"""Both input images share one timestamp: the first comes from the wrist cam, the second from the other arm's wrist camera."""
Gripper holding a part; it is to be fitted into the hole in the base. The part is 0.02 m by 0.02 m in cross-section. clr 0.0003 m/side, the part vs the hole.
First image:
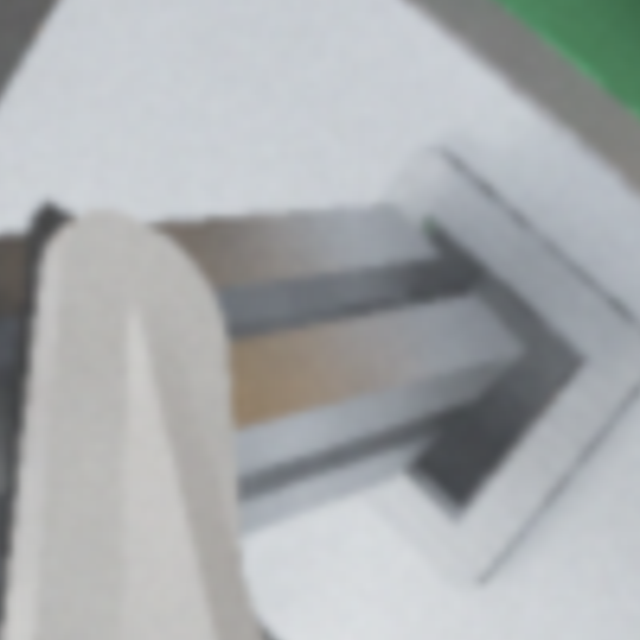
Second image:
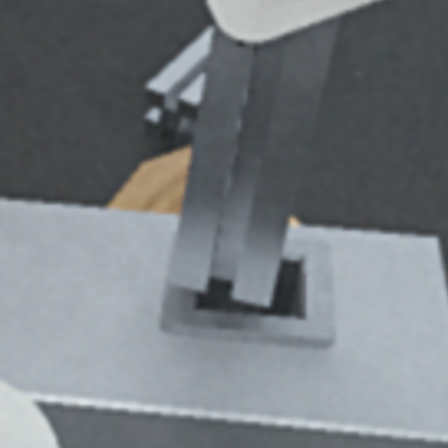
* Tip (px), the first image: (394, 342)
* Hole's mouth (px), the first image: (443, 369)
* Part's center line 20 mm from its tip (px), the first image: (296, 365)
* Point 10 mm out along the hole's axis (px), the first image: (393, 376)
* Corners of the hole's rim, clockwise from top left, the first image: (430, 226), (574, 359), (455, 511), (321, 377)
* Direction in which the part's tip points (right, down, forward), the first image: [0.51, -0.03, 0.86]
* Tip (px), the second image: (226, 266)
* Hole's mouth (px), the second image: (249, 280)
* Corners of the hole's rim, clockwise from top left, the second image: (201, 247), (300, 256), (301, 315), (195, 306)
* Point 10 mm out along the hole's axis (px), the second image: (254, 238)
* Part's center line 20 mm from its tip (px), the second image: (244, 181)
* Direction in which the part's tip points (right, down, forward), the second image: [-0.11, 0.77, 0.63]
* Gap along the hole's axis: 3.0 mm
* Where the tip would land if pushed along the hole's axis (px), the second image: (225, 279)
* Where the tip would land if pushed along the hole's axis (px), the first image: (409, 340)
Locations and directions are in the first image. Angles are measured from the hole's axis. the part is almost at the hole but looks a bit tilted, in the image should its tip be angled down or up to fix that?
its tip should be angled down.
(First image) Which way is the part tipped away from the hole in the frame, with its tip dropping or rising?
rising
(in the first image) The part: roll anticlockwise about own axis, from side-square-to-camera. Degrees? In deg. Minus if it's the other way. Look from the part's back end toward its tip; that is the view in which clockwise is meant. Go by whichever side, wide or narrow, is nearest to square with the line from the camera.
30
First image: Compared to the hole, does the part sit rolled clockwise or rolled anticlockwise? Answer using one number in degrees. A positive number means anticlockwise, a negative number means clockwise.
-7
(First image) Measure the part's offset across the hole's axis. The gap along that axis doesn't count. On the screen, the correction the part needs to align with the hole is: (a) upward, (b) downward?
(b) downward
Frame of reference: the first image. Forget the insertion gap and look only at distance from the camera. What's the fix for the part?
Move it toward the camera.
